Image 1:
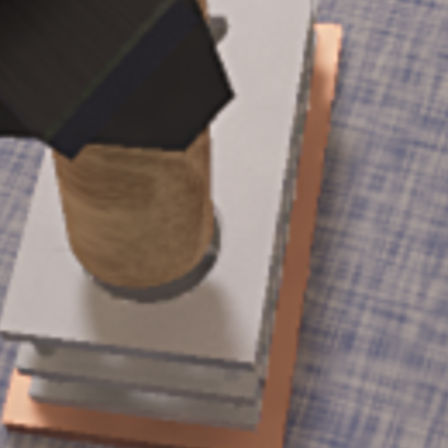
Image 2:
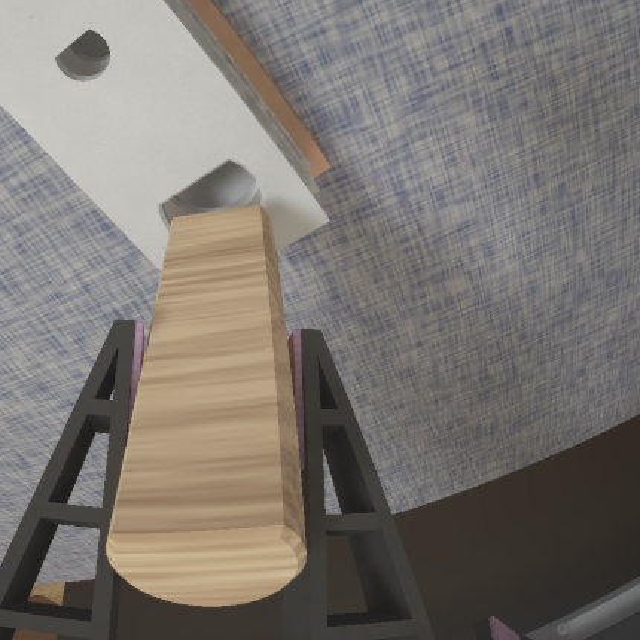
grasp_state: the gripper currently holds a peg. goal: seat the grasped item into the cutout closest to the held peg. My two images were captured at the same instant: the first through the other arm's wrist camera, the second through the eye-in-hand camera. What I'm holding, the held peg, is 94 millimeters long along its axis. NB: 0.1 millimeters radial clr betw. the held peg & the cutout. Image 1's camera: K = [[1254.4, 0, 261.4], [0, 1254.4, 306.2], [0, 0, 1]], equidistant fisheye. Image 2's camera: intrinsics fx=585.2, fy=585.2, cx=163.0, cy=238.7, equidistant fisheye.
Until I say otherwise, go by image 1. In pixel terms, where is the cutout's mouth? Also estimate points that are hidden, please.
[150, 237]
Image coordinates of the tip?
[140, 230]
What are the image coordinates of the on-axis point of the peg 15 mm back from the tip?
[135, 179]
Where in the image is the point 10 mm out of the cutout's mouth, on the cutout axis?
[145, 210]
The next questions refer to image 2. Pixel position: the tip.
[221, 235]
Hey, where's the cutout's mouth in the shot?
[212, 205]
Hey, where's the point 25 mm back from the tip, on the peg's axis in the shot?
[219, 288]
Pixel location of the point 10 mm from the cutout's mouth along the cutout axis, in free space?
[213, 225]
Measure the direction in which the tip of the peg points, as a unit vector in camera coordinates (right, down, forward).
[0.10, -0.48, 0.87]
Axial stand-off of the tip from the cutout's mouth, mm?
9.7 mm
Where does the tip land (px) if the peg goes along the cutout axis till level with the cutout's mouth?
[220, 215]
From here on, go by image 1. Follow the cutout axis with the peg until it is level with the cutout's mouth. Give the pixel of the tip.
[145, 255]
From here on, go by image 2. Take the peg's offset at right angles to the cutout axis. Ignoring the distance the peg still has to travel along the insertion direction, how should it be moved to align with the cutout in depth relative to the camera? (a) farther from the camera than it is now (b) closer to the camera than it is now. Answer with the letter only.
b
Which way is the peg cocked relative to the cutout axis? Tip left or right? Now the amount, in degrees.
3° right
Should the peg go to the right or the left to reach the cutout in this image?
The left
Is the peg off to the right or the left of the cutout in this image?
The right
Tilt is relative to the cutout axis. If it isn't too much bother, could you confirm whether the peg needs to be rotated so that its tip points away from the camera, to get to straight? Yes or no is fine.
No
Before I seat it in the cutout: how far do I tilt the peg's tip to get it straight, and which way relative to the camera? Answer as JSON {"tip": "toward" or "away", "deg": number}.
{"tip": "toward", "deg": 6}
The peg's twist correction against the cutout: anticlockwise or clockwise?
The twist correction is anticlockwise.
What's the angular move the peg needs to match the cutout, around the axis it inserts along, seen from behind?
25 degrees counterclockwise
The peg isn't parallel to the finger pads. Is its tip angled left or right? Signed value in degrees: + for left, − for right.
-3
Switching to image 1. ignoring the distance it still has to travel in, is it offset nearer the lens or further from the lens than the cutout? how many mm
nearer the lens, 3.8 mm
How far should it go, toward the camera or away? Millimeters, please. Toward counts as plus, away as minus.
-3.8 mm
